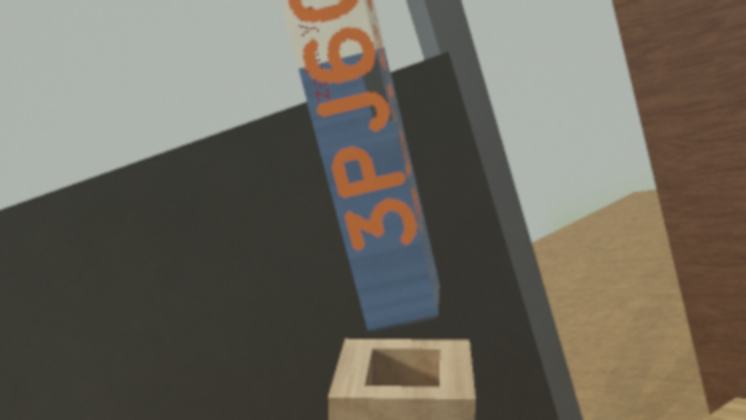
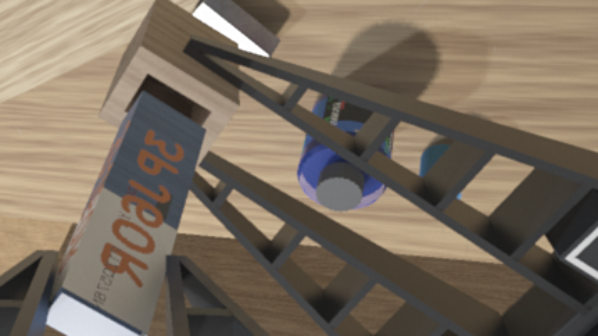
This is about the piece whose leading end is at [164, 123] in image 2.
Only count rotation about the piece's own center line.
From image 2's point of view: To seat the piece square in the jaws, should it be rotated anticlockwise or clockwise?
anticlockwise
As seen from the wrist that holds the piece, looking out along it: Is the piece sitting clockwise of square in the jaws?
yes
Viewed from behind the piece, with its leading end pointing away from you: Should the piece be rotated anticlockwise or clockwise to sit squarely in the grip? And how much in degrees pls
anticlockwise, 27°
